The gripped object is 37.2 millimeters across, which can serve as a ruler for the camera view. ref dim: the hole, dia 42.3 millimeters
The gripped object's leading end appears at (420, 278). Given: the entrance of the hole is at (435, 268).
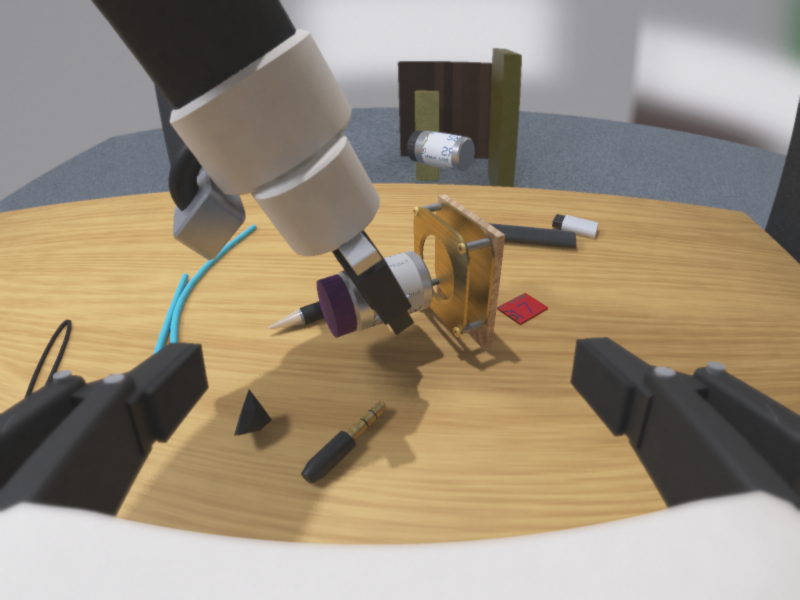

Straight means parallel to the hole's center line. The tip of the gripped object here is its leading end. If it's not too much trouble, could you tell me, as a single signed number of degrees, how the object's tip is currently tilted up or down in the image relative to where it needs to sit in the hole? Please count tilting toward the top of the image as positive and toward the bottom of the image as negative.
+2°
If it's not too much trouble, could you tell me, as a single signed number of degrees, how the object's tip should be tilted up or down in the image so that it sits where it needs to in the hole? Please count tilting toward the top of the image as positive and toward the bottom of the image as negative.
-2°
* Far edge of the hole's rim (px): (423, 271)
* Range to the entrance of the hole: 27.6 cm
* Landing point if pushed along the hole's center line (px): (436, 274)
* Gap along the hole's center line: 11.7 mm
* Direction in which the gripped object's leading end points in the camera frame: [0.89, -0.30, 0.33]
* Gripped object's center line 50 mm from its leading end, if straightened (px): (343, 299)
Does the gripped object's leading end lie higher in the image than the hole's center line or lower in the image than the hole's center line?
Lower
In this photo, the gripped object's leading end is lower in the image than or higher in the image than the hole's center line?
Lower
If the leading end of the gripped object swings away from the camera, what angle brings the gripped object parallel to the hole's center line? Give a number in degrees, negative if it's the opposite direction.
-1
